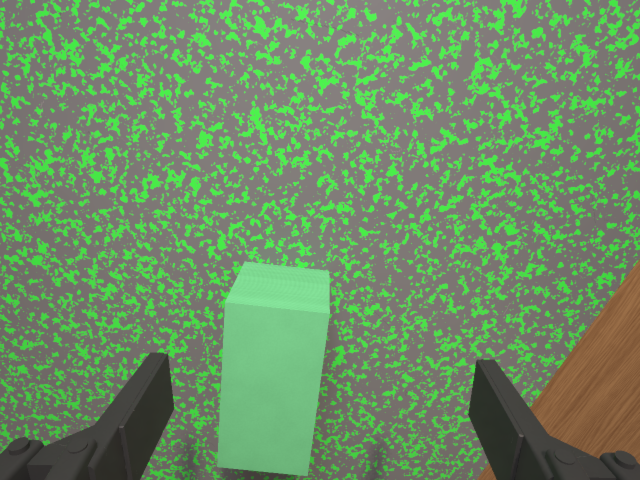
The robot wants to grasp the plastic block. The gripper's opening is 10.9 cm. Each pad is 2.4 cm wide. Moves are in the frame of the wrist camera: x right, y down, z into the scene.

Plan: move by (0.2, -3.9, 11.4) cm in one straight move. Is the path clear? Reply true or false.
false
